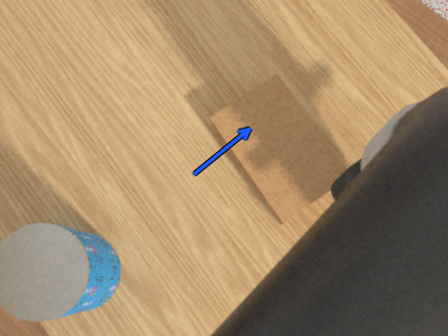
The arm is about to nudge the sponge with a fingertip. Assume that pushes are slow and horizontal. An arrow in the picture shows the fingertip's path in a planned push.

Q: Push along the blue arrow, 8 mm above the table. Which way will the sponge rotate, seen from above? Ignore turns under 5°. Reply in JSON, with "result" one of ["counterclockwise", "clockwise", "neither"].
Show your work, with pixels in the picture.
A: The push goes from (194, 173) to (249, 129).
In the picture, it goes mostly right.
The center of mass is at (278, 149).
The push's line passes above the center of mass.
Pushing right, above the center of mass, turns it clockwise.
Answer: {"result": "clockwise"}
